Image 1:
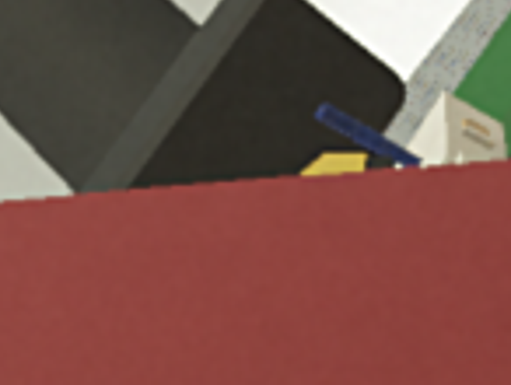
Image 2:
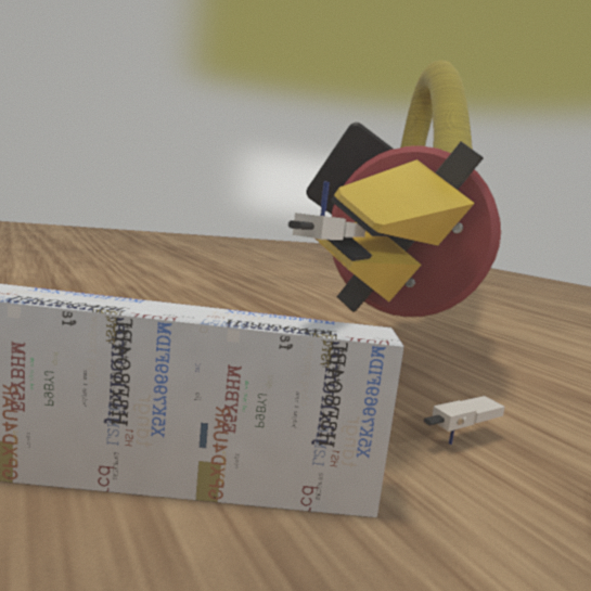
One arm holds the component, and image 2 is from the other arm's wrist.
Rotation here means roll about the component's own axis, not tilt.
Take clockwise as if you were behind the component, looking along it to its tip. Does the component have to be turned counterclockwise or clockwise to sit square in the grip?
Counterclockwise
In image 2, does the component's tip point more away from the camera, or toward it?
Toward
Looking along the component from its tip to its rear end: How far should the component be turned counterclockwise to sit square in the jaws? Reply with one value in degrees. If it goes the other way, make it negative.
-31.4
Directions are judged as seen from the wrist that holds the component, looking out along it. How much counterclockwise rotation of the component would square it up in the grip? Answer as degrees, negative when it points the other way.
+31.4
